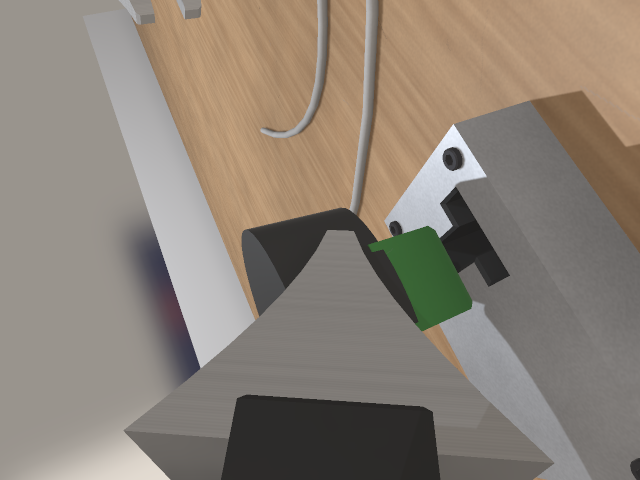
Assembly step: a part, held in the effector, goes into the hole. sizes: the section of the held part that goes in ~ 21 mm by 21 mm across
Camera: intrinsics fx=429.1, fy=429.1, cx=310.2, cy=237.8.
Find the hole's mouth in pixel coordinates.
[458, 248]
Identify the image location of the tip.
[431, 277]
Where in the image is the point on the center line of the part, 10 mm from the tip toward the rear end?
[400, 289]
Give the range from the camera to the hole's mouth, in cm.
11.3 cm
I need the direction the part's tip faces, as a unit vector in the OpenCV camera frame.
[0.86, -0.25, 0.44]
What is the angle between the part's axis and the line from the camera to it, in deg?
51
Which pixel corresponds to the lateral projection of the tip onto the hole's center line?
[431, 259]
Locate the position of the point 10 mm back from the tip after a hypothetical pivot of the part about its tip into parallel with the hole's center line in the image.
[397, 291]
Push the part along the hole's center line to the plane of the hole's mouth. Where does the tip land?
[457, 266]
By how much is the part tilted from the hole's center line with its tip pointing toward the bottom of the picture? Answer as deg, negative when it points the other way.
1
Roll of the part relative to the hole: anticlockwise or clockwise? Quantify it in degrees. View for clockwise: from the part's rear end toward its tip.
3 degrees clockwise
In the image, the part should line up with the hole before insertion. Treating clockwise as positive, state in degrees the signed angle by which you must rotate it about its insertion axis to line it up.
-3°
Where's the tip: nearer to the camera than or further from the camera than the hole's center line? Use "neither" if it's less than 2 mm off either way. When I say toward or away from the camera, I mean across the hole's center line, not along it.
Further
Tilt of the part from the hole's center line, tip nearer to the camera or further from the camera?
Further
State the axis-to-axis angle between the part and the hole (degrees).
11
